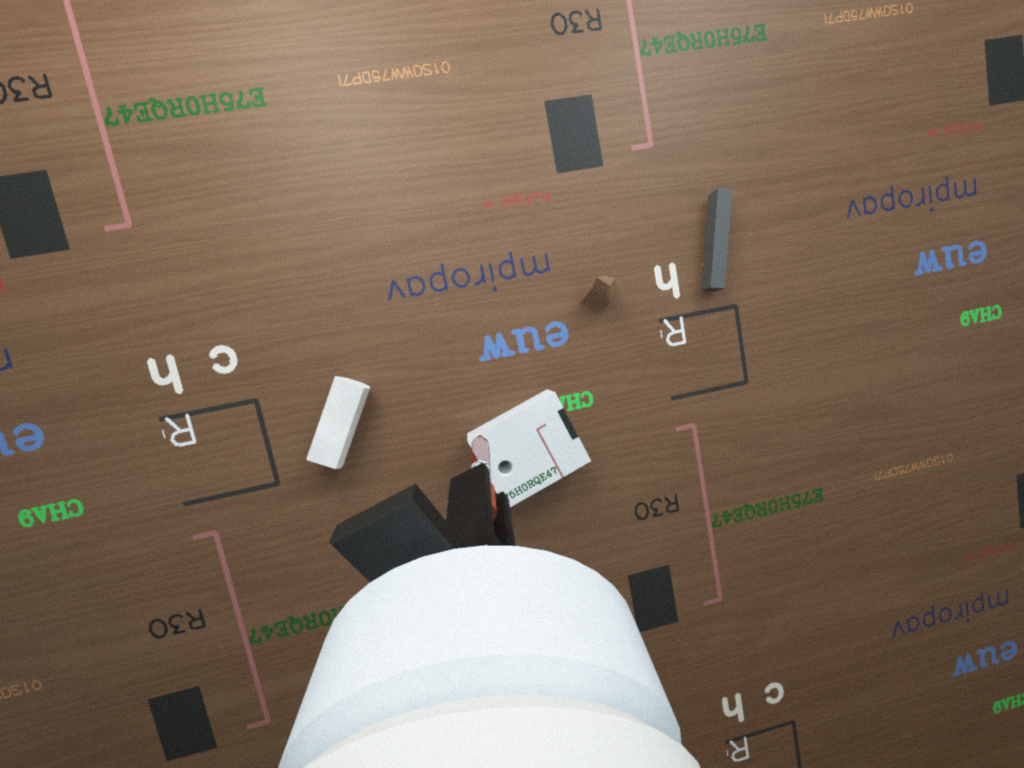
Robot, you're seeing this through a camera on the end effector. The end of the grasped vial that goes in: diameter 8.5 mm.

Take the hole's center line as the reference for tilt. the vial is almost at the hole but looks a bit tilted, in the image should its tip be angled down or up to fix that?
its tip should be angled down.
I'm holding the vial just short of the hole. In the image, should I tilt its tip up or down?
Down
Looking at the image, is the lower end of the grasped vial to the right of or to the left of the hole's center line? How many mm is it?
Left, 21 mm
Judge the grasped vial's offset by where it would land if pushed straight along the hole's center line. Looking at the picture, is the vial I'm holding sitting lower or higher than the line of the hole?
higher
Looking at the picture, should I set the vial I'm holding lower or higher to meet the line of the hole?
lower
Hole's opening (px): (505, 467)
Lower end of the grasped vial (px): (479, 436)
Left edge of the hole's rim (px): (498, 468)
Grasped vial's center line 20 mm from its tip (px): (480, 459)
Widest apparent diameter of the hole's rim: 14 px
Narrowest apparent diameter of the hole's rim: 13 px
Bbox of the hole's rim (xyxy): [498, 461, 512, 474]
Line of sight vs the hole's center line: 17.1°
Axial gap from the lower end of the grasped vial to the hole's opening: 81 mm
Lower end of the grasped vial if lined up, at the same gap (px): (520, 512)
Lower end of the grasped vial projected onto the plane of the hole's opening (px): (476, 414)
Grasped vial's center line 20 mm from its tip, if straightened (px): (481, 445)
